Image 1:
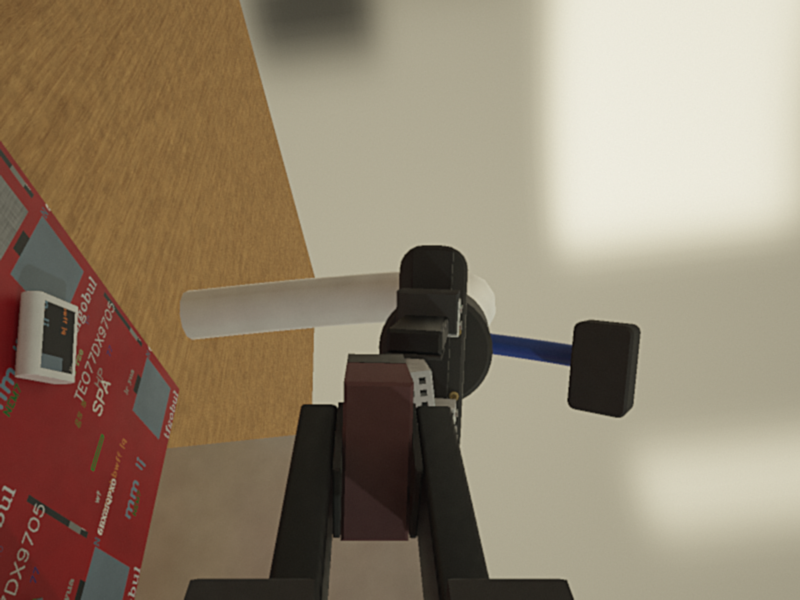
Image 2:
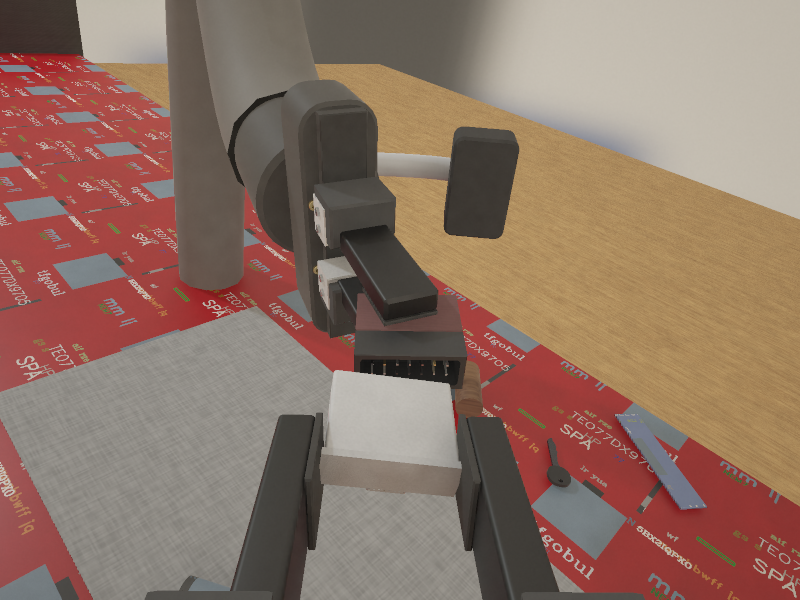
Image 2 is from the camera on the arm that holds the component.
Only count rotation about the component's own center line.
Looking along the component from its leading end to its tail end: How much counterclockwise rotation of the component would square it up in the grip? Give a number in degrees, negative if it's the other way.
-8

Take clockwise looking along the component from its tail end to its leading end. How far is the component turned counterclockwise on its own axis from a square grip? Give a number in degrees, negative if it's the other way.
-8

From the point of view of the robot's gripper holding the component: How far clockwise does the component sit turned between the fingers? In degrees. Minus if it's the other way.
8
